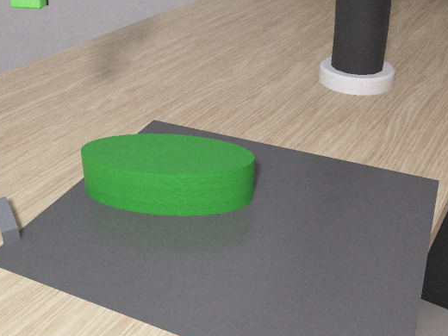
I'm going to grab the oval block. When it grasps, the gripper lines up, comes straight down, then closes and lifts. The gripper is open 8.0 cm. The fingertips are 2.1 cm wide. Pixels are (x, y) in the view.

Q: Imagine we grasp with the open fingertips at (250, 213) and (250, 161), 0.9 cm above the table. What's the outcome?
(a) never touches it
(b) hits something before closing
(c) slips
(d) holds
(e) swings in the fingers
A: c
